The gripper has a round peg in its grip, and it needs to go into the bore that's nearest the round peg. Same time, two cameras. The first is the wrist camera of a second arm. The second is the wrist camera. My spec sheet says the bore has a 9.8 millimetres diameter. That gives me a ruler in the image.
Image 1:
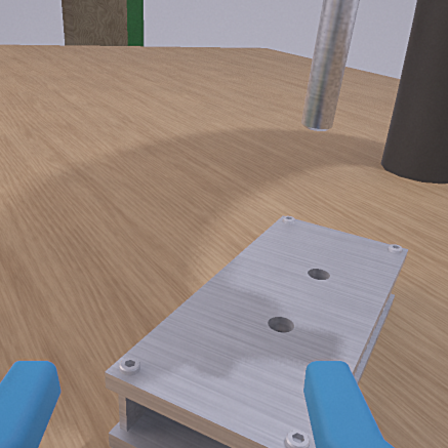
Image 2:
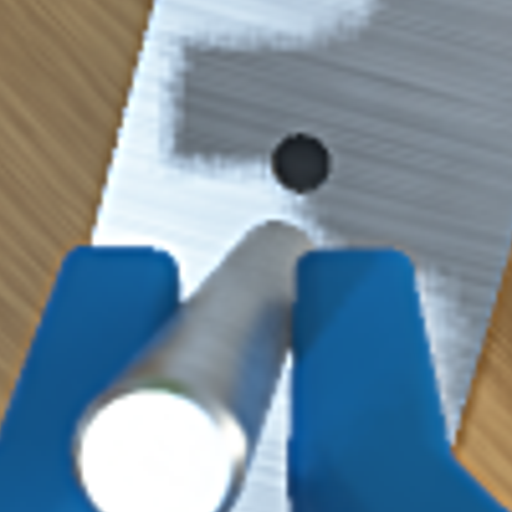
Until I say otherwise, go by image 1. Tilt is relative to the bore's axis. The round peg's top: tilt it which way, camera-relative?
Away from the camera.
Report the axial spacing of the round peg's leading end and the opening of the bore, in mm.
71.3
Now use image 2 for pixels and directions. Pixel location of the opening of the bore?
(300, 163)
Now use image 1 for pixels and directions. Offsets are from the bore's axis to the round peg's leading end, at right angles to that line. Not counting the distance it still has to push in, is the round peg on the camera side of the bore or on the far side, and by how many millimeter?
On the far side, 2.7 mm.
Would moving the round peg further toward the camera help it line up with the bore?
Yes
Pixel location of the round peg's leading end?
(316, 127)
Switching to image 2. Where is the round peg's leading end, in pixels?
(276, 261)
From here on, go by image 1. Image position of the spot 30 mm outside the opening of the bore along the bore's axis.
(292, 252)
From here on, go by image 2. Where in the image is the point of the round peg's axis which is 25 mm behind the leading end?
(256, 296)
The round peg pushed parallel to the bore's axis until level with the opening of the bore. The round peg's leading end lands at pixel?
(295, 180)
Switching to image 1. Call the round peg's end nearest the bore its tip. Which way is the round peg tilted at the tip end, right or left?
Left
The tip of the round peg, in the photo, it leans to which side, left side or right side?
left
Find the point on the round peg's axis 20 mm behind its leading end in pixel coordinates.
(330, 55)
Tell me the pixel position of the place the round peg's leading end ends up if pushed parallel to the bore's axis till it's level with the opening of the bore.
(284, 320)
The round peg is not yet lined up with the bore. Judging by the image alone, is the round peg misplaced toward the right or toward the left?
Toward the right
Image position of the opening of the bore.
(281, 324)
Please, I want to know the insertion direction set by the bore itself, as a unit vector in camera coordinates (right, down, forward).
[-0.08, 0.86, 0.50]
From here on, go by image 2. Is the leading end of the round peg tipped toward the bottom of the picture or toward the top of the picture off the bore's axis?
down
